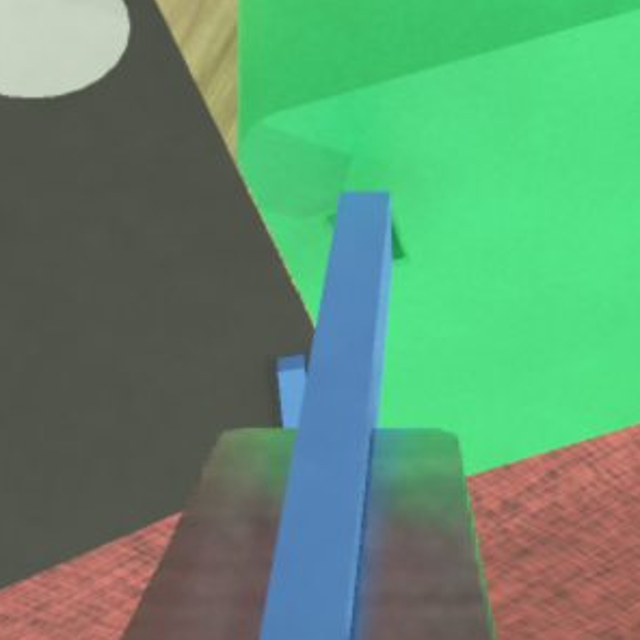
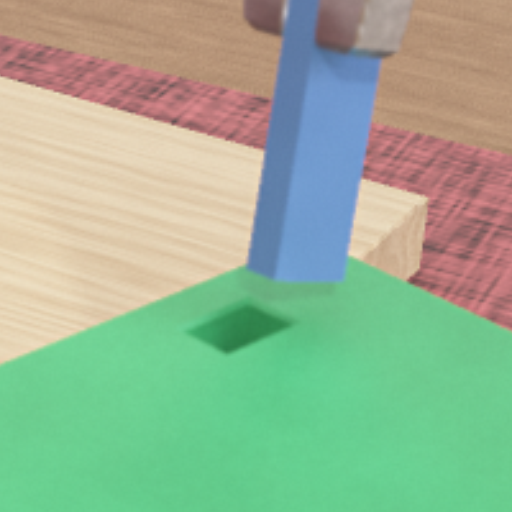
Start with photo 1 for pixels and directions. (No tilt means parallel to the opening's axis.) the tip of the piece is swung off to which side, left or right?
right

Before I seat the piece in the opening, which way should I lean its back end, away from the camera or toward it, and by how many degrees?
Away from the camera, by 13 degrees.

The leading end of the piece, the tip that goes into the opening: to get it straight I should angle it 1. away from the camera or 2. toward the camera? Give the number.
2

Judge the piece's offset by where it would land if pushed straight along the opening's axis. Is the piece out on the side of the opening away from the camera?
No

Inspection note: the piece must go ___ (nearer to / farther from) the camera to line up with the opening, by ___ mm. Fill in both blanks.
Farther from, 6.5 mm

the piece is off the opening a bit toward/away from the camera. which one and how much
toward, 6.5 mm

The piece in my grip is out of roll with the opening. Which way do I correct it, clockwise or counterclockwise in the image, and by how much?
Counterclockwise, by 13°.

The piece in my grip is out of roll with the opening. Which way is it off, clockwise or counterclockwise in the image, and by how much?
Clockwise, by 13°.
